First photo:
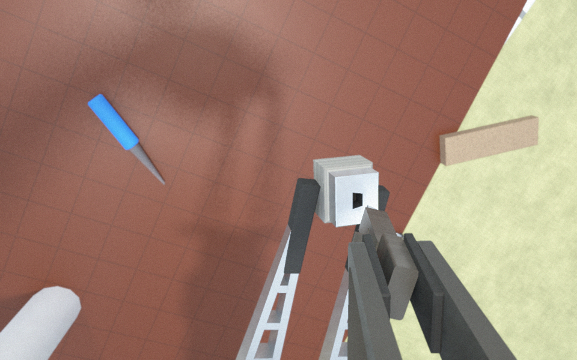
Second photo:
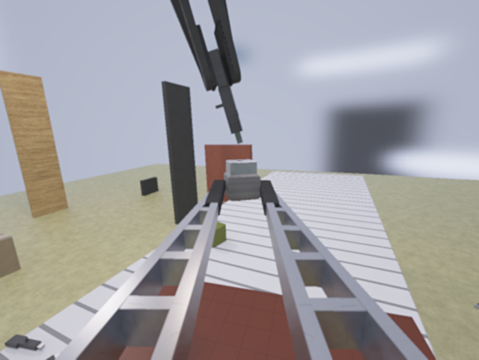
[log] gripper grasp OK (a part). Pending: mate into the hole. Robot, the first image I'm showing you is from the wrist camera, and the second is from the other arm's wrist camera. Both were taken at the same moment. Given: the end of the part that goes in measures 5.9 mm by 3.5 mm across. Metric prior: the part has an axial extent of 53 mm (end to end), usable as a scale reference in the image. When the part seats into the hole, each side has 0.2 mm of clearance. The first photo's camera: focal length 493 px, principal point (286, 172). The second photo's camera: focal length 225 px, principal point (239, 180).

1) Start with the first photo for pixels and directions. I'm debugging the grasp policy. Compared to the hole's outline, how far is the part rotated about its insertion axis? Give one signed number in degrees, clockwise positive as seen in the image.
15.7°

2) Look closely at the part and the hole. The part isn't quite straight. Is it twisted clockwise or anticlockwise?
clockwise

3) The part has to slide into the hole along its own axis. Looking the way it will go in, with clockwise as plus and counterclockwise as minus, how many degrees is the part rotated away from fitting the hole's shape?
+15.7°

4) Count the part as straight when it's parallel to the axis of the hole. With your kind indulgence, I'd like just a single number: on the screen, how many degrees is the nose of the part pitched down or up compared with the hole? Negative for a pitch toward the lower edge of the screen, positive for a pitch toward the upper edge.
+1.6°

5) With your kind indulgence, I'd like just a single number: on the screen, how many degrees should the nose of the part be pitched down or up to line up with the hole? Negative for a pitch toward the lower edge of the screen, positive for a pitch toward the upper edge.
-1.6°

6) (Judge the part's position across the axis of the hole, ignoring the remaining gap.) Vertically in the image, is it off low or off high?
Low

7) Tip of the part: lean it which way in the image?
Left

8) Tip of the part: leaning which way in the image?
Right

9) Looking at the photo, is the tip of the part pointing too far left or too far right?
It's pointing too far right.
